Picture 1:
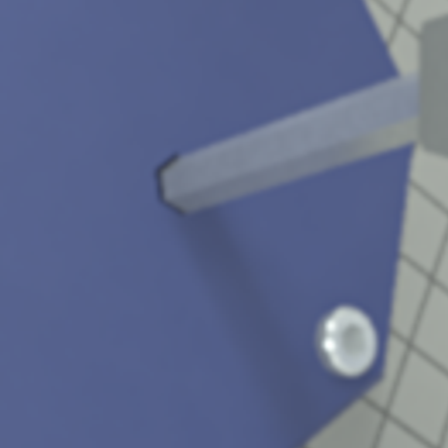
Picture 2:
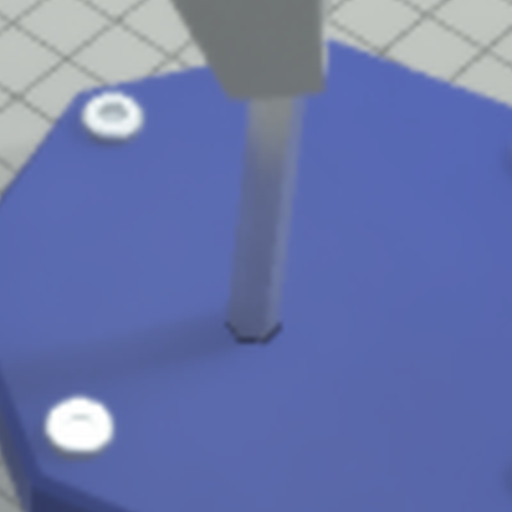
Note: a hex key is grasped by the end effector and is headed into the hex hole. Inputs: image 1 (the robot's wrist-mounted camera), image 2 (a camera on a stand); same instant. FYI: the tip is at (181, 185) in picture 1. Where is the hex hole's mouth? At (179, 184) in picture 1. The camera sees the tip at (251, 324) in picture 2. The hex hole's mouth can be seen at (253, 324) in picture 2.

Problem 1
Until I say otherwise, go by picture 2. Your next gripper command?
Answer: It's lined up and straight, so push it straight in.
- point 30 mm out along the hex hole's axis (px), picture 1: (374, 117)
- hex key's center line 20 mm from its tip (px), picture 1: (304, 144)
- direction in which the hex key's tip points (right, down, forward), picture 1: [-0.64, 0.24, 0.73]
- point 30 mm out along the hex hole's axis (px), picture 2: (275, 136)
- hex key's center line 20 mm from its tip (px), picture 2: (265, 201)
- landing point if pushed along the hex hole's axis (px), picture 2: (251, 325)
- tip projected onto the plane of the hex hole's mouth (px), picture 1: (180, 186)

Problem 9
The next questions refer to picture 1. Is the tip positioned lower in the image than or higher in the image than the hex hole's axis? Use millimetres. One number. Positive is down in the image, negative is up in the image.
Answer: 0.2
